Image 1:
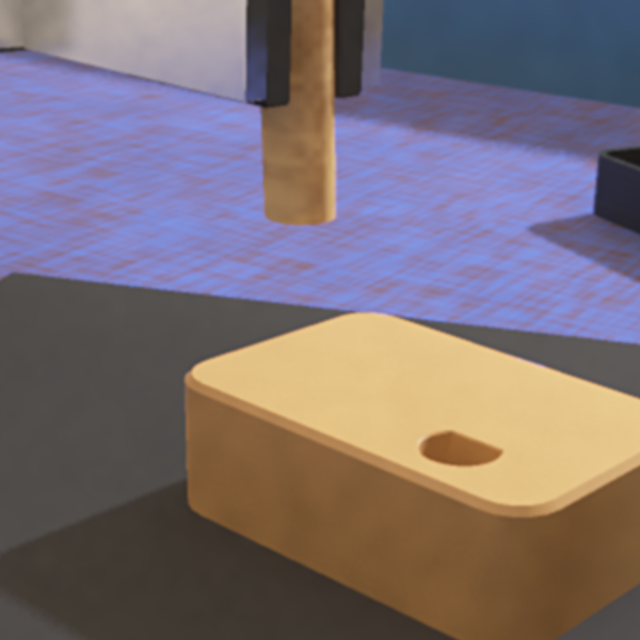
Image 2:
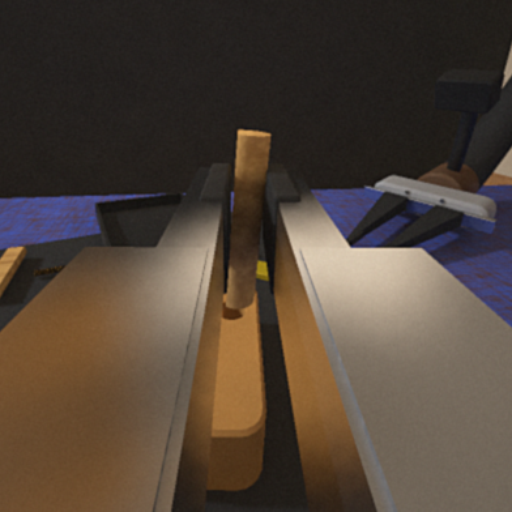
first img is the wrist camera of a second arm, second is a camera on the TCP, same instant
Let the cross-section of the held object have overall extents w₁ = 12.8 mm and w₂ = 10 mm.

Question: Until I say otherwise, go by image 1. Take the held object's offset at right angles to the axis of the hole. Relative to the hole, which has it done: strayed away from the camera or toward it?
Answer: away
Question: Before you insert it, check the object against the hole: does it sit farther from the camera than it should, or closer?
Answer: Farther
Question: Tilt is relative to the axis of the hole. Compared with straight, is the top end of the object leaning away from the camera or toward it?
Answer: Toward
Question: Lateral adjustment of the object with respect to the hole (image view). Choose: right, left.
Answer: Right
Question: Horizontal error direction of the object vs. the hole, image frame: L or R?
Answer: L
